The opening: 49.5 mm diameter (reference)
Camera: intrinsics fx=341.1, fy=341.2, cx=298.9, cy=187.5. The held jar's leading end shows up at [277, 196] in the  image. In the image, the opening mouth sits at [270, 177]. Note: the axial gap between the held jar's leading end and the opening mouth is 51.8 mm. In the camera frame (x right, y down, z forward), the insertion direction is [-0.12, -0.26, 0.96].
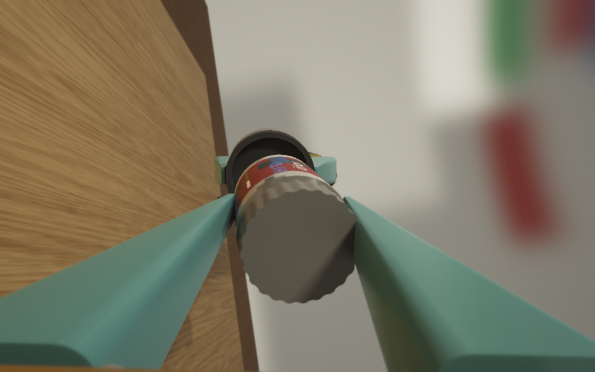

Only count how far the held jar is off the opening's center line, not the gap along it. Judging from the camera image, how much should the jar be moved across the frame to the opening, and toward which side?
1.4 mm toward the left
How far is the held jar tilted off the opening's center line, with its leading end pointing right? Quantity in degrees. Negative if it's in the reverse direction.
-5
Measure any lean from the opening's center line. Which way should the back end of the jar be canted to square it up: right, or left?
It should be canted left.
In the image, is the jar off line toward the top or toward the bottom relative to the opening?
Toward the top
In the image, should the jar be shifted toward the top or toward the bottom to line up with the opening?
Toward the bottom
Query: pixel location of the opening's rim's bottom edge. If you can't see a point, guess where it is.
[271, 214]
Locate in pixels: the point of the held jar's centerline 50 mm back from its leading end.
[297, 237]
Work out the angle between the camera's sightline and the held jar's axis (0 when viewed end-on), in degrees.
18 degrees
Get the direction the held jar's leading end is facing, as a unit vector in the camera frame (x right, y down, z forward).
[-0.19, -0.25, 0.95]
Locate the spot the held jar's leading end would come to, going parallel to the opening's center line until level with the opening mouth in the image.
[273, 173]
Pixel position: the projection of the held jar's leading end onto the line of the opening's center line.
[274, 201]
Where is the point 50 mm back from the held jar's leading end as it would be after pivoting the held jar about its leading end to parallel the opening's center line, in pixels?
[286, 237]
